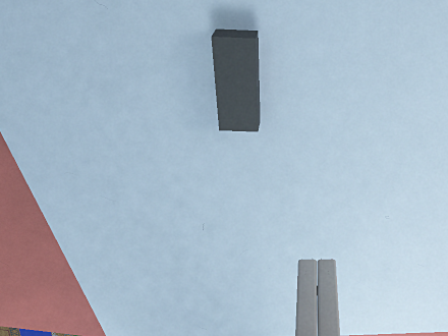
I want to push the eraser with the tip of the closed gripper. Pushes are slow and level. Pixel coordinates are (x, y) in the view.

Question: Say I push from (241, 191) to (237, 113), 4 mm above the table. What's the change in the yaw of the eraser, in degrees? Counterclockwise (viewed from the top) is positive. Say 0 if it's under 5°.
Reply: 0
